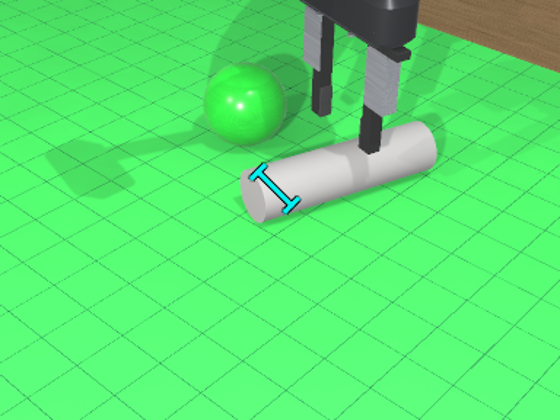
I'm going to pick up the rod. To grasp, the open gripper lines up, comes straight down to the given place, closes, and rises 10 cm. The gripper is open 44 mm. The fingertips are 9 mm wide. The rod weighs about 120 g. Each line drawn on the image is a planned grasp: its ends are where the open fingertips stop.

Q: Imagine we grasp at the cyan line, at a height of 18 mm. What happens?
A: It's held firmly, and lifts cleanly.
